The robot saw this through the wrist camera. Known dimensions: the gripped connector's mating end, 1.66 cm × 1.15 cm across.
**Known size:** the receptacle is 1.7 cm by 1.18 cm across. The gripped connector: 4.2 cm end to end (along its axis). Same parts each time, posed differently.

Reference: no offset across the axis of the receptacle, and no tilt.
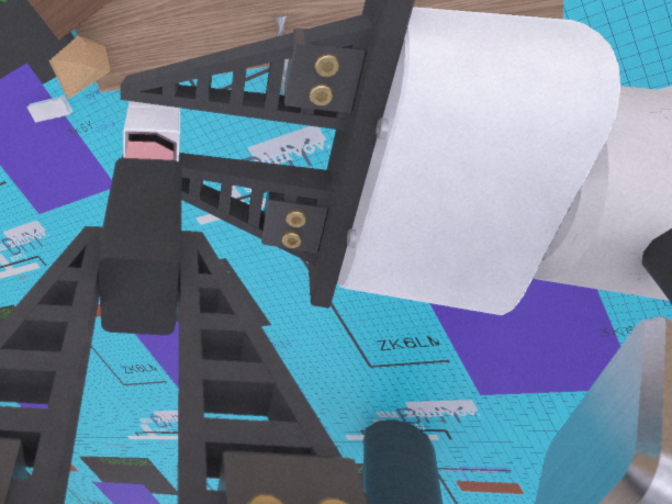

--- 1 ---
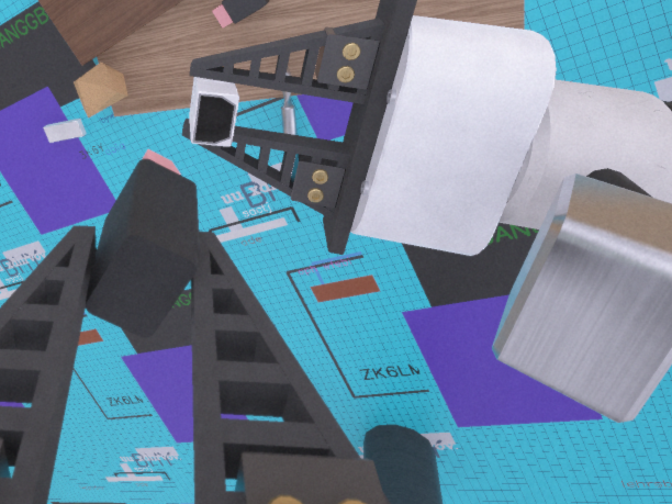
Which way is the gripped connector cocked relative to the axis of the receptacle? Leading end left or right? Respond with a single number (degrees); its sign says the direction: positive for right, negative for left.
1
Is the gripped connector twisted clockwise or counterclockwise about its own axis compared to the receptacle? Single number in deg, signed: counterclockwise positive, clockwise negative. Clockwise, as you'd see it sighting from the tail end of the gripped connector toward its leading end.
-23
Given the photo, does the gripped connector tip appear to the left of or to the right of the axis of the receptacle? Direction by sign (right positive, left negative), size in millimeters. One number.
-19.5
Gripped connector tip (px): (152, 183)
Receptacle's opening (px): (214, 120)
